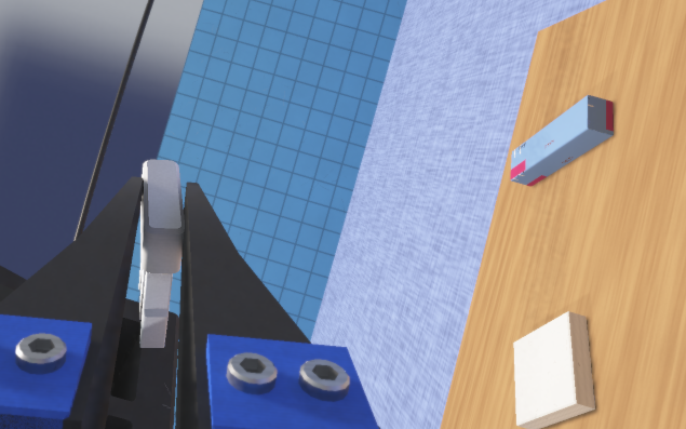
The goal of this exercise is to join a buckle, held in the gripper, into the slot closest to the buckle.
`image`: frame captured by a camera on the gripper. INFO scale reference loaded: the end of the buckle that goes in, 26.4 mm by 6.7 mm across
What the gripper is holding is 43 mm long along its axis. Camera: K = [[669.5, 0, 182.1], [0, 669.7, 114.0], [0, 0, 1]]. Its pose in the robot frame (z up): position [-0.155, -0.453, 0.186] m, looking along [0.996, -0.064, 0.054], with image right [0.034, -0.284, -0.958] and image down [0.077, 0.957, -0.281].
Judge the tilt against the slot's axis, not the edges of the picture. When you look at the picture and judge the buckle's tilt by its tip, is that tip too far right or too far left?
The tip is too far right.
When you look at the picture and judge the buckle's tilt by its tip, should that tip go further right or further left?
The tip should go further left.
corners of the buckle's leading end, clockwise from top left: (138, 283), (161, 284), (164, 348), (139, 347)
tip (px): (151, 314)
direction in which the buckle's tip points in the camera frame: [-0.09, 0.86, 0.50]
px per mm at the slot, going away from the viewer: 2.8
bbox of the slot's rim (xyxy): [108, 316, 144, 402]
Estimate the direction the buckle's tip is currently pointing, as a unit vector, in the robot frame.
[0.56, 0.82, -0.12]
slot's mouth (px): (127, 357)
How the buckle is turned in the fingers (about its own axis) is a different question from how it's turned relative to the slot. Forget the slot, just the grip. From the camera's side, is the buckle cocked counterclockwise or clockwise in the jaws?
counterclockwise
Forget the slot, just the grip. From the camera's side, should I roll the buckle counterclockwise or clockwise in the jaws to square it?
clockwise
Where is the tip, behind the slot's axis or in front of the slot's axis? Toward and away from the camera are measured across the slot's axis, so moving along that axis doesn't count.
behind
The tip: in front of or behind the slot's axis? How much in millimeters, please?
6 mm behind
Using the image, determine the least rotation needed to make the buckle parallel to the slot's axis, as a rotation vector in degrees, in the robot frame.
[13, -9, 2]
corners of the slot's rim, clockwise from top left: (120, 316), (144, 323), (135, 402), (108, 394)
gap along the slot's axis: 13 mm
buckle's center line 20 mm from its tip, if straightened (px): (175, 266)
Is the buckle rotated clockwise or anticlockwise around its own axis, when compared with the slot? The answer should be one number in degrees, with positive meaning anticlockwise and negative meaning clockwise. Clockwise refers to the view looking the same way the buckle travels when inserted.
6
